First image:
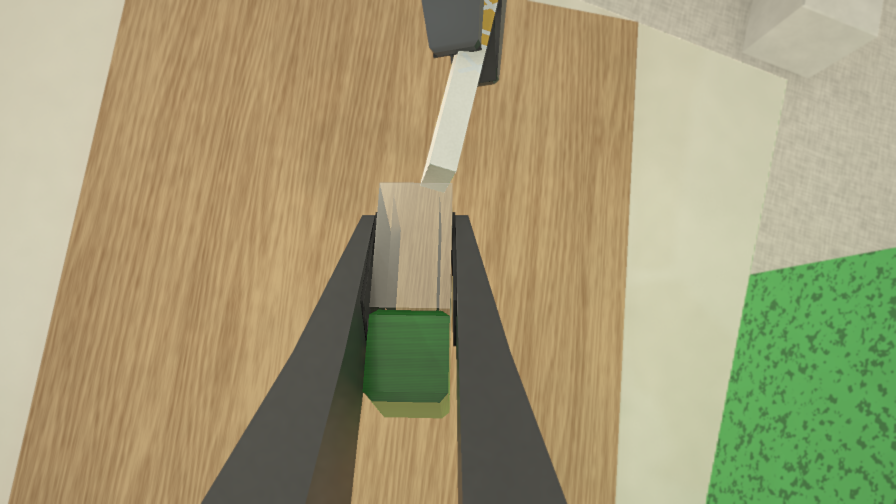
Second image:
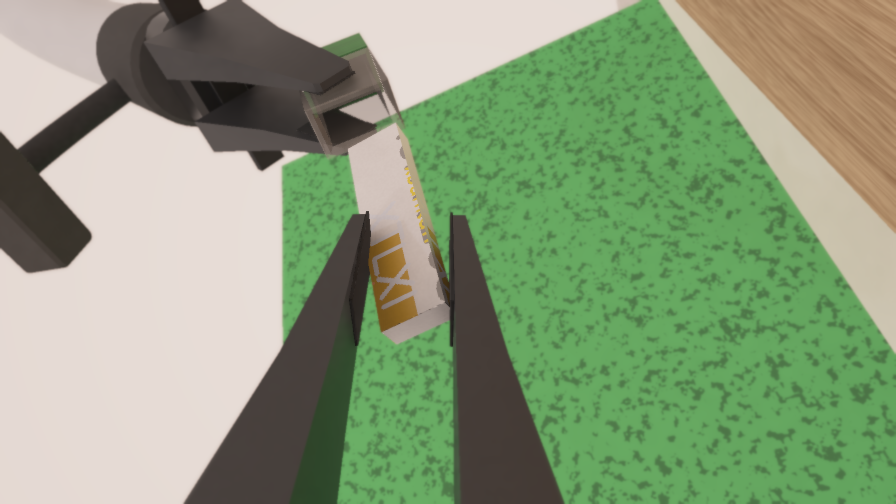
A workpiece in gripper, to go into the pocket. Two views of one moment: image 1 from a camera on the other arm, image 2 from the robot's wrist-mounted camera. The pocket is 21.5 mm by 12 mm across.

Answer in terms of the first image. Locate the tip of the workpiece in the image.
x=437, y=179
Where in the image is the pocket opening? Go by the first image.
x=419, y=208
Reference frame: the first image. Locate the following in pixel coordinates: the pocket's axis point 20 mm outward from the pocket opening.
x=422, y=148
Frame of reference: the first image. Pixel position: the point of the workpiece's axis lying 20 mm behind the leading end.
x=452, y=119
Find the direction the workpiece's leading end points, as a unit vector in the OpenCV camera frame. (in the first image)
[-0.22, 0.93, -0.28]
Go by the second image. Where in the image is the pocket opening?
x=357, y=120
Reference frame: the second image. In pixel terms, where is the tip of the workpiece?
x=377, y=143
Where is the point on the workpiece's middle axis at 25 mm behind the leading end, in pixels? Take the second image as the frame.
x=390, y=198
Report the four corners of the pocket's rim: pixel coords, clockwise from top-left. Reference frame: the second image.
x=318, y=116, x=381, y=91, x=393, y=124, x=333, y=148
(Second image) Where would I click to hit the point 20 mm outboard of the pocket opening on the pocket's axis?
x=368, y=147
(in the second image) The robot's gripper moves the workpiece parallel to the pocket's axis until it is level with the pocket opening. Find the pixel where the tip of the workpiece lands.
x=371, y=129
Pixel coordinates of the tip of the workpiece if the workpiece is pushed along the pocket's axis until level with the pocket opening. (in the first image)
x=436, y=213
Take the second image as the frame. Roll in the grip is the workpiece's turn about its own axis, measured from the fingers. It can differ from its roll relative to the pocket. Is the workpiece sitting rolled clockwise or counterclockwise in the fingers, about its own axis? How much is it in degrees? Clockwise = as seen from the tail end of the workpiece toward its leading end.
26.2 degrees counterclockwise
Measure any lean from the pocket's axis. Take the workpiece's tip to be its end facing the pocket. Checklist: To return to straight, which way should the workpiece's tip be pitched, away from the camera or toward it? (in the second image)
The tip should be pitched 11.6° away from the camera.
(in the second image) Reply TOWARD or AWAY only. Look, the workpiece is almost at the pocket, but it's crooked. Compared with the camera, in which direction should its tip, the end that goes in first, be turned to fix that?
AWAY
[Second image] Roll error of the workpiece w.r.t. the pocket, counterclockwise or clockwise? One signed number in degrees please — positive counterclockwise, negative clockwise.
13.0
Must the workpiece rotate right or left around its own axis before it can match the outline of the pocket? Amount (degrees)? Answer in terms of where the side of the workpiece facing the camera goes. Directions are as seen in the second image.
13.0 degrees right
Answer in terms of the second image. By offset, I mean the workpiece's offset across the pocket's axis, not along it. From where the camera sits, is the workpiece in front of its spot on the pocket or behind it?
behind
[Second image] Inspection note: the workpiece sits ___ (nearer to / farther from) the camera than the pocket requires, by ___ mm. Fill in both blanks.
Farther from, 4.6 mm
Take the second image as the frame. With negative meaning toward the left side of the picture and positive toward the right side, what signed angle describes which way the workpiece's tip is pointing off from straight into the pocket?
+7.3°
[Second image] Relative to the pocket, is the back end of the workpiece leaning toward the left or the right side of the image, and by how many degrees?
Toward the left side, 7.3 degrees
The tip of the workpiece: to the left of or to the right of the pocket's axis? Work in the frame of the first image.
Right
